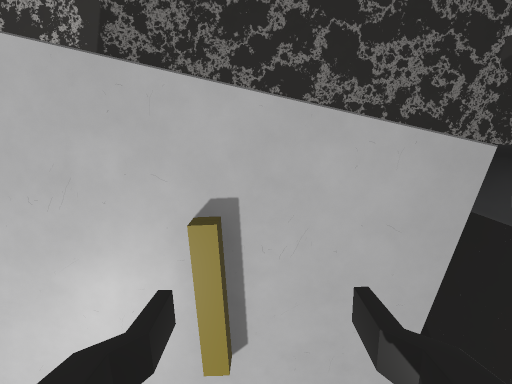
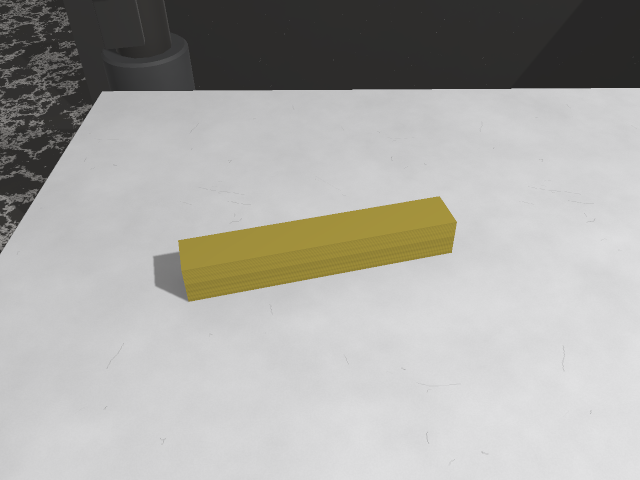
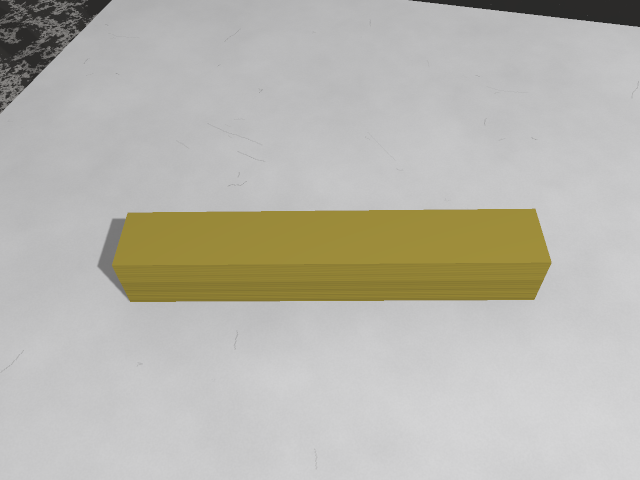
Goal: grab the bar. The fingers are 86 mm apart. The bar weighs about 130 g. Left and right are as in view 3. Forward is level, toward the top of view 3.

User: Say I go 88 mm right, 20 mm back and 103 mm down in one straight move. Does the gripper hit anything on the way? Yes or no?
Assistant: No
